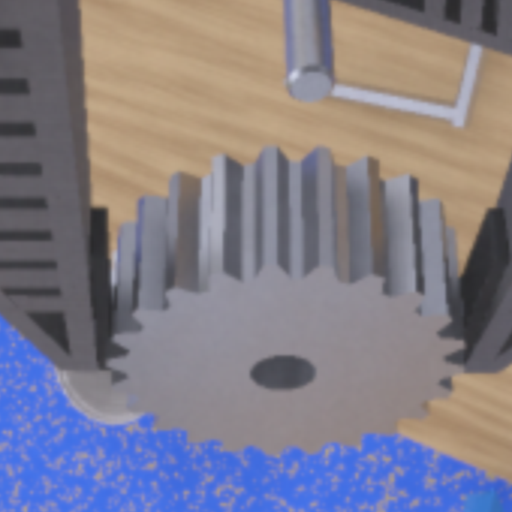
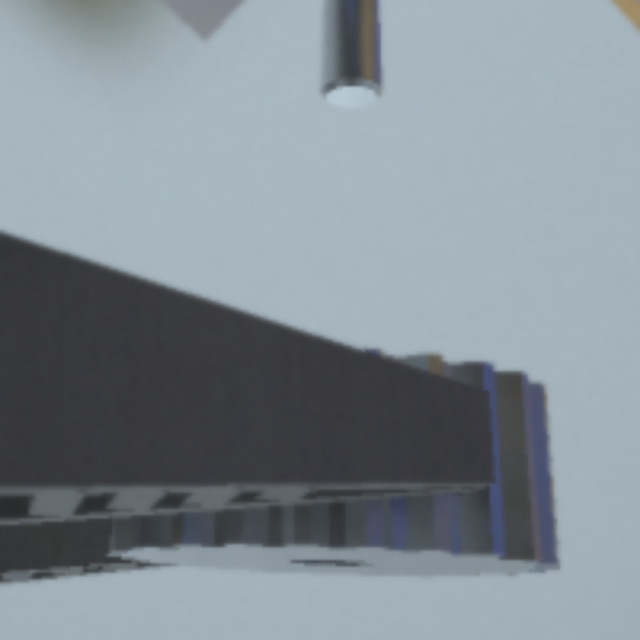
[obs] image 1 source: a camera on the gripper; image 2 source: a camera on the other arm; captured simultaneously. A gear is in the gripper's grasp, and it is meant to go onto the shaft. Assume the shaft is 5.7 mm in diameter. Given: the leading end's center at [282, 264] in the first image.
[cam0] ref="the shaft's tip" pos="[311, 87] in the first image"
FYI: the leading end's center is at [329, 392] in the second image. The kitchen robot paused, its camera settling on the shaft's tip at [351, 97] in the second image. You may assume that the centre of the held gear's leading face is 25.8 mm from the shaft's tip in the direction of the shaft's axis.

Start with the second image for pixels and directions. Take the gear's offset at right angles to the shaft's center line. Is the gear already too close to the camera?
No
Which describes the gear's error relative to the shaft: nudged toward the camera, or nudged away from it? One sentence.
It's nudged away from the camera.
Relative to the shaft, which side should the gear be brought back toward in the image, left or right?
Right
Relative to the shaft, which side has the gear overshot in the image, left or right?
Left
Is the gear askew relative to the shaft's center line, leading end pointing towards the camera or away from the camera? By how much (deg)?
Towards, 2°
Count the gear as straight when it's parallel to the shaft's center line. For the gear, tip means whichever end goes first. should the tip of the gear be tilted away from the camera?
yes
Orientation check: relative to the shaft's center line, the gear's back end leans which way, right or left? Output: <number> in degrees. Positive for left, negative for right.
1
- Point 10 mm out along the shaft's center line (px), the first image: [315, 155]
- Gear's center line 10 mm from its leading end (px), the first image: [283, 345]
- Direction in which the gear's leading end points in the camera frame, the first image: [0.04, -0.92, 0.40]
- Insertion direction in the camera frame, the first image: [0.01, -0.92, 0.40]
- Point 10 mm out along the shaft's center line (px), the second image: [354, 200]
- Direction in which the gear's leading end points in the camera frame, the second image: [0.03, -0.90, 0.44]
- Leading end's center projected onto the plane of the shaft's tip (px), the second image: [325, 114]
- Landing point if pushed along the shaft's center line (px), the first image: [274, 78]
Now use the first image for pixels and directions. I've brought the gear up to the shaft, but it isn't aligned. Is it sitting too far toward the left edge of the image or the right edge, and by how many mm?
The left edge, 4 mm
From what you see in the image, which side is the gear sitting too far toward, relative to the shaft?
The left
